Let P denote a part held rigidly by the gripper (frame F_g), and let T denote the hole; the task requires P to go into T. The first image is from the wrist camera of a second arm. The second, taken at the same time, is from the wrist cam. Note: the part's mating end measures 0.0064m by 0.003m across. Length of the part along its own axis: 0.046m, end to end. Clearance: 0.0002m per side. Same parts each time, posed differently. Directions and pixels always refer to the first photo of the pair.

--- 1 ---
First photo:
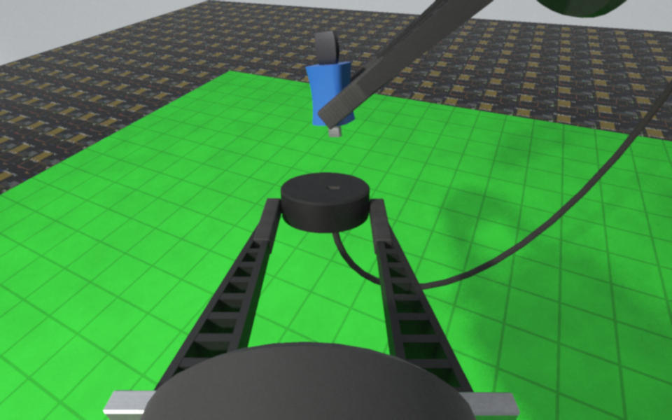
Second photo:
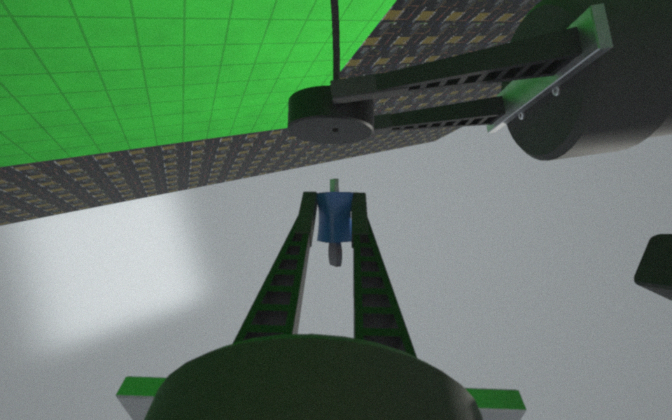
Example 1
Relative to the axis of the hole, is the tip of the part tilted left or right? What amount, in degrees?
Right, 5 degrees

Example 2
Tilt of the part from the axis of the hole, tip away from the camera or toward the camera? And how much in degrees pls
Away, 2 degrees

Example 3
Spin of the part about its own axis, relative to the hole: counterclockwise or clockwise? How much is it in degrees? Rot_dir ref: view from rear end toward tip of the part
Clockwise, 27 degrees

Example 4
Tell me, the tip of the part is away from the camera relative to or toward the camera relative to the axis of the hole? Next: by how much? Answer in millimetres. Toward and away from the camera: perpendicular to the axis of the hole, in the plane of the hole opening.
0 mm

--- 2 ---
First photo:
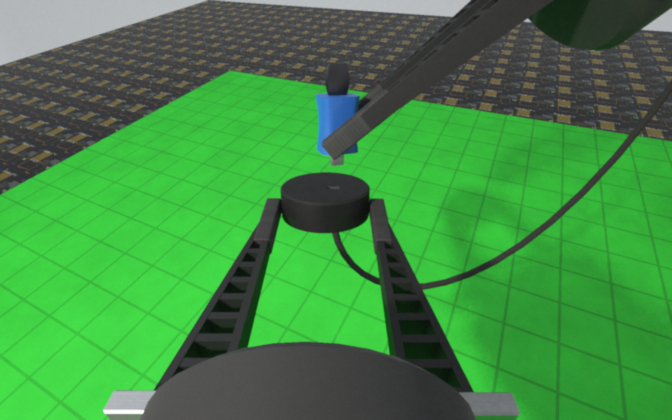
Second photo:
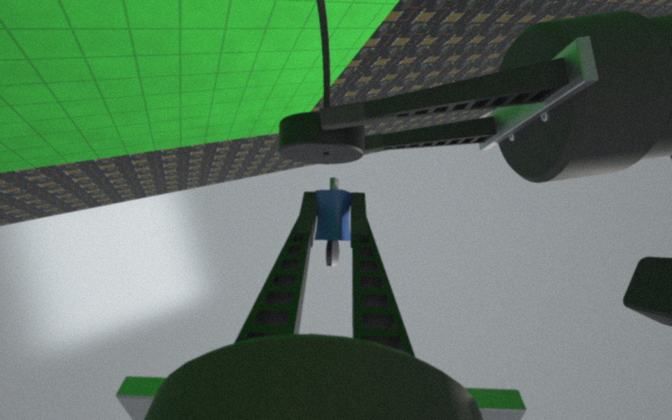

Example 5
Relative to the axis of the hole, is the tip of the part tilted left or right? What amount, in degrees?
0 degrees

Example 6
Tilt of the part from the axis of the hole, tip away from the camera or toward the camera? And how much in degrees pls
0 degrees

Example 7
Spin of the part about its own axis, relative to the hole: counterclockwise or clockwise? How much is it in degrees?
Counterclockwise, 20 degrees

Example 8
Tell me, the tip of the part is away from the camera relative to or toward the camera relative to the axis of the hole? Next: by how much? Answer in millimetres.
Toward, 5 mm

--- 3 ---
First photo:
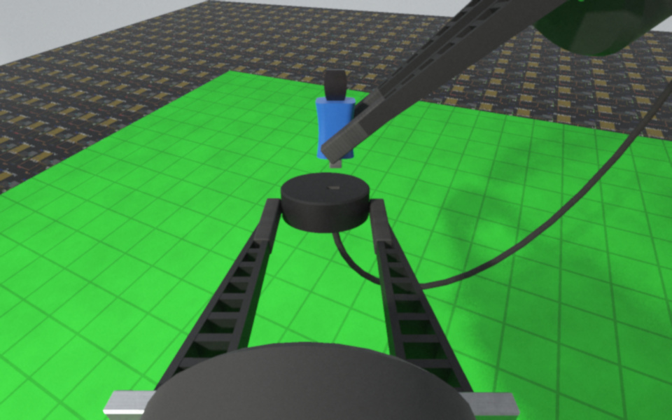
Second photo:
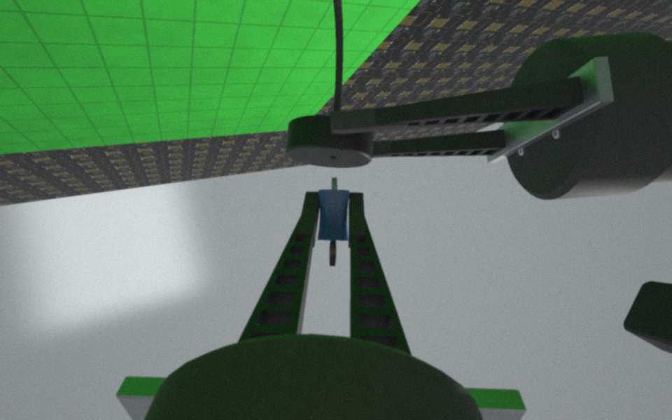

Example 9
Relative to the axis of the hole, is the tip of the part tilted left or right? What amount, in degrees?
0 degrees

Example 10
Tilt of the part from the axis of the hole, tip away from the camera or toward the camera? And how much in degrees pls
Away, 4 degrees

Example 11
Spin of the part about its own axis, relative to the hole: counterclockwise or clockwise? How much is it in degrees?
0 degrees

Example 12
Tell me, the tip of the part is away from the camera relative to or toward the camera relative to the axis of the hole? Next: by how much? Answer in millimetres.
Toward, 2 mm

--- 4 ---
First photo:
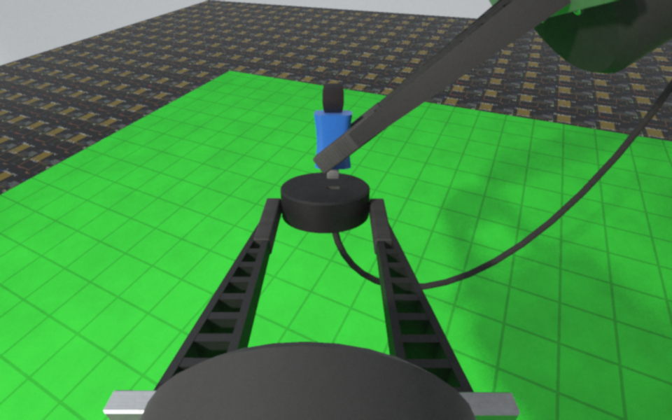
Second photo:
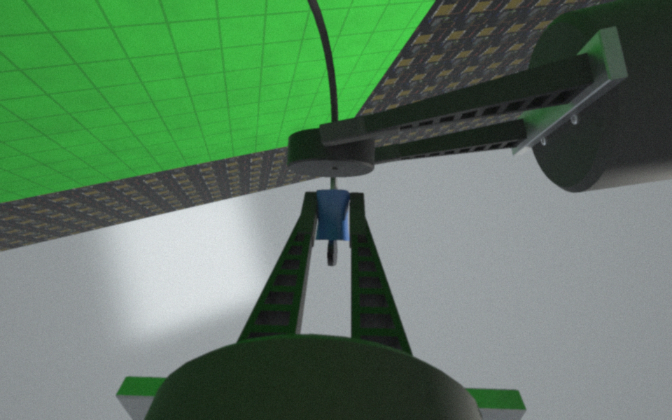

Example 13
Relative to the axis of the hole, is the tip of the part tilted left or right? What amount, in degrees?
0 degrees

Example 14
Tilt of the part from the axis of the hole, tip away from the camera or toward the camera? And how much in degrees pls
0 degrees

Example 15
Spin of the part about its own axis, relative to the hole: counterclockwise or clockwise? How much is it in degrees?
0 degrees

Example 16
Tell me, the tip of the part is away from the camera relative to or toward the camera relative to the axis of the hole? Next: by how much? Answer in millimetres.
0 mm

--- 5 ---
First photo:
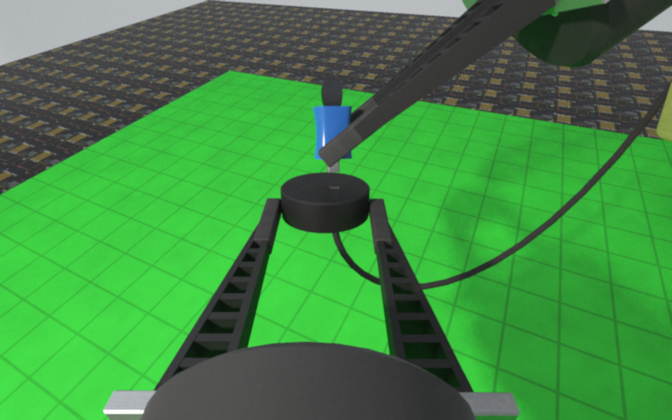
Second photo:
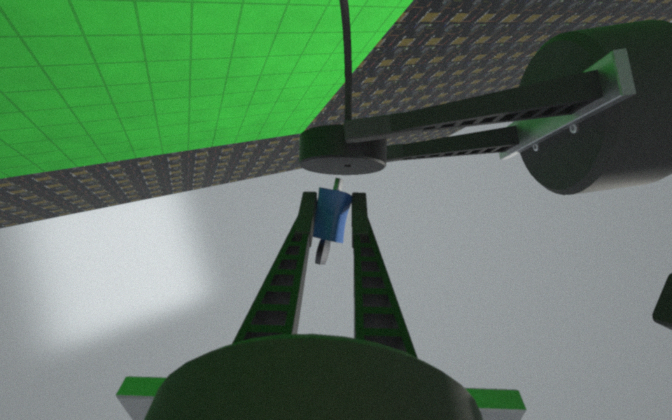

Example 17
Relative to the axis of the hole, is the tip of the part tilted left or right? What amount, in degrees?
Right, 1 degree

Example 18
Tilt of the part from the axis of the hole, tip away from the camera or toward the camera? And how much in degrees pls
Toward, 12 degrees

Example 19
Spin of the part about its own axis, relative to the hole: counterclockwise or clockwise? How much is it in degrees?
Counterclockwise, 16 degrees

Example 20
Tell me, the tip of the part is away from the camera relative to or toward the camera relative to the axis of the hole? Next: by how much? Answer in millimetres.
Away, 4 mm
